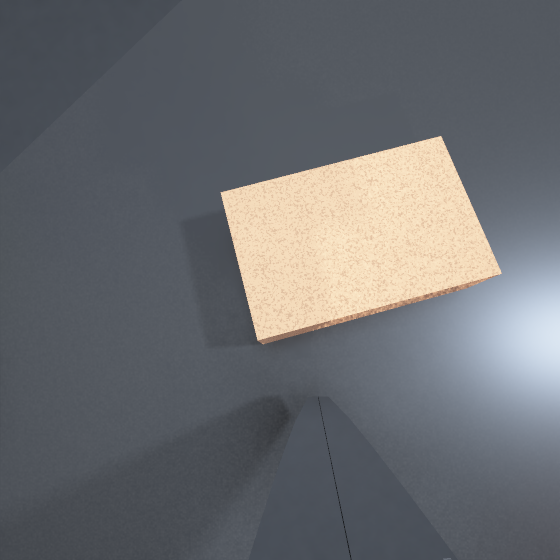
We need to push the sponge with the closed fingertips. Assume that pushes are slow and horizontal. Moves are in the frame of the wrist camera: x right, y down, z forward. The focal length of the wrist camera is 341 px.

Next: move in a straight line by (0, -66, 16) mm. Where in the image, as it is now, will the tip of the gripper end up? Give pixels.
(313, 230)

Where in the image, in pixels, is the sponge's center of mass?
(349, 242)

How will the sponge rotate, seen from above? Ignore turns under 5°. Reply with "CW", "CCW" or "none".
CW
